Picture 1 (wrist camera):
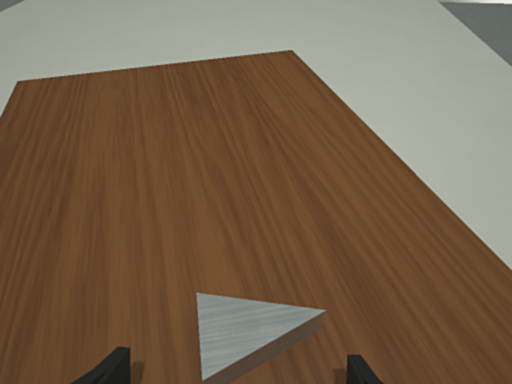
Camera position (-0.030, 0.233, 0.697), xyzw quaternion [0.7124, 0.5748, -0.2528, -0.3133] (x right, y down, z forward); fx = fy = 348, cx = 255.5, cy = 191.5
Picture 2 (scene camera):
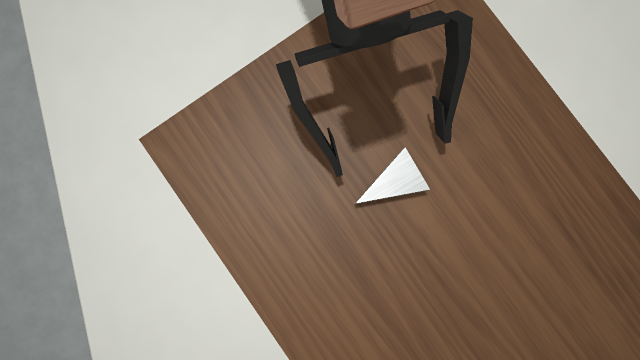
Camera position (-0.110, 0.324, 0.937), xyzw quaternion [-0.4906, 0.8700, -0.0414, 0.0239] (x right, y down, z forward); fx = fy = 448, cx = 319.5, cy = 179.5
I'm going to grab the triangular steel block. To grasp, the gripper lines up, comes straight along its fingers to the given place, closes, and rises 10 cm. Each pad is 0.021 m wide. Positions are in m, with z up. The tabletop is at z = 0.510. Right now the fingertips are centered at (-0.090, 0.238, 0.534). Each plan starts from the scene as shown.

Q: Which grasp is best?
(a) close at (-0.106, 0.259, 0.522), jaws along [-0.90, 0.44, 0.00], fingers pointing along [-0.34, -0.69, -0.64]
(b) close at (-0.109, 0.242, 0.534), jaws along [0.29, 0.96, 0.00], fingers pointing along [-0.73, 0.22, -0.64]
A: (a)

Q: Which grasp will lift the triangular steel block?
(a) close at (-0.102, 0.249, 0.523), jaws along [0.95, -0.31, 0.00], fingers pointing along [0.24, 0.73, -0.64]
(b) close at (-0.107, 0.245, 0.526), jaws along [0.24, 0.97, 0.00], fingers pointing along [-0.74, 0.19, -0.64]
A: (a)

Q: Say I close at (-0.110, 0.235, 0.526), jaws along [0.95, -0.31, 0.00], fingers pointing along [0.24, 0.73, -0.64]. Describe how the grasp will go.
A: It's held firmly, and lifts cleanly.
